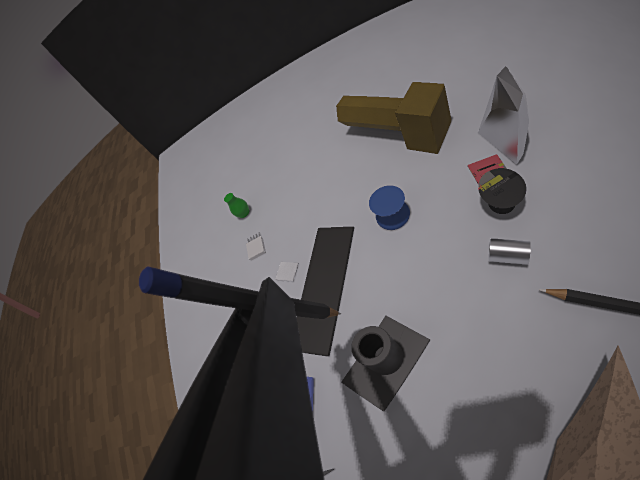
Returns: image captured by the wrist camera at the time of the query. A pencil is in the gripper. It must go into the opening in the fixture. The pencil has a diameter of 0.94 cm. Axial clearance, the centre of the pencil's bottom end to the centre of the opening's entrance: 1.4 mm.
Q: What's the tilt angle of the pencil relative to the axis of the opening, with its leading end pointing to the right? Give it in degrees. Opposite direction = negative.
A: 9

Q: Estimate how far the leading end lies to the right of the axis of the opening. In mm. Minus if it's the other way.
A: -19.0

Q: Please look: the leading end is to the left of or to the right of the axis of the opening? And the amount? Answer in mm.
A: Left, 19.0 mm

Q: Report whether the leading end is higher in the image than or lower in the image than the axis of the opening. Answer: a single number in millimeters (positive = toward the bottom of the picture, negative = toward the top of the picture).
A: -23.9

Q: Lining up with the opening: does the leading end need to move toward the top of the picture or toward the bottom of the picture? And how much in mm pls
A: Down, 23.9 mm

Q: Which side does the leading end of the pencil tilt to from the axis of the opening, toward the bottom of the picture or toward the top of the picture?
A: Up

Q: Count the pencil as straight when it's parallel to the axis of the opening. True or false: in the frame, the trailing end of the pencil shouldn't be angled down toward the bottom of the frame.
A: True

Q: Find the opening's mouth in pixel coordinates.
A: (370, 345)

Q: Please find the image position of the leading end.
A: (340, 313)

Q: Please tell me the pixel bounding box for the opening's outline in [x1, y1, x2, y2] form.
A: [358, 333, 382, 357]

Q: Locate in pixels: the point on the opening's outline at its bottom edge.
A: (371, 357)

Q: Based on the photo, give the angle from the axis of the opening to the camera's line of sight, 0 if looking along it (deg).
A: 21°

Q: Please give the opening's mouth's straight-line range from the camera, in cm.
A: 21.7 cm

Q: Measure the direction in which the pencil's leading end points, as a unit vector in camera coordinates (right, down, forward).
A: [0.52, 0.25, 0.81]

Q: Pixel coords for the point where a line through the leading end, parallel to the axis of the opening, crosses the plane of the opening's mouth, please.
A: (341, 314)

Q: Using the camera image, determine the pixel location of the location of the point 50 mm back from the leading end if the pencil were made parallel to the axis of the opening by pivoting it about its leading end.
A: (308, 285)

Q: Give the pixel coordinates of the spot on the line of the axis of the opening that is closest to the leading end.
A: (370, 345)
